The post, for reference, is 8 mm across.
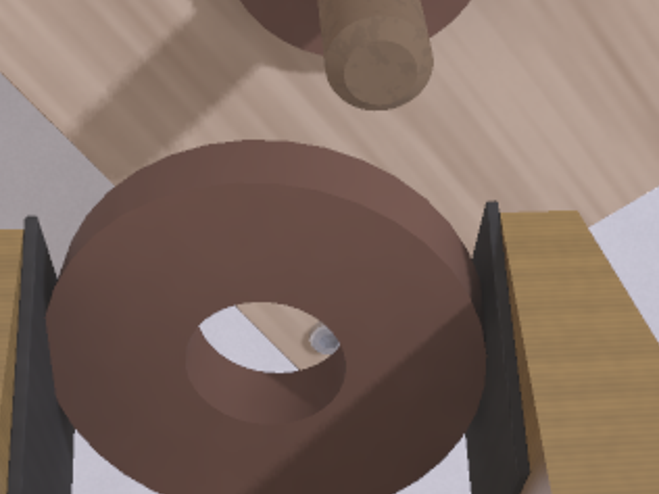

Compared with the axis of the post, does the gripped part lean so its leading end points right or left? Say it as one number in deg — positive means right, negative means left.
7
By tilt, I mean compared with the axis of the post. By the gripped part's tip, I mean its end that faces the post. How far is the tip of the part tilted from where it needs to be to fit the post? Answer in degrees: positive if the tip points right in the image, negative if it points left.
+7°
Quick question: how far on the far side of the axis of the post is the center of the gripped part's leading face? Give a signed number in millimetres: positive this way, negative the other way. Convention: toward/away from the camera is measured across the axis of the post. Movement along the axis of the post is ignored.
-1
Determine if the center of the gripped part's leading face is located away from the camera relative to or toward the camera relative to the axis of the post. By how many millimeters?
Toward, 1 mm
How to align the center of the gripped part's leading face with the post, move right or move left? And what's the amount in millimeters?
Right, 8 mm
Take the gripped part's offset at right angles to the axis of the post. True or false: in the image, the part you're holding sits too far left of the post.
True
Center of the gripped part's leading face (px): [273, 314]
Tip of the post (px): [380, 73]
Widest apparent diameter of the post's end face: 74 px
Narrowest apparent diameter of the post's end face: 63 px
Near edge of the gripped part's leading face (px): [249, 136]
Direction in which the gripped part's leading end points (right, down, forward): [0.01, -0.54, 0.84]
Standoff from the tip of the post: 28 mm
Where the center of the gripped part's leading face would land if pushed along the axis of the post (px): [265, 70]
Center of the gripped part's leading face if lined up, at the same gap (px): [421, 315]
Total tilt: 7 degrees
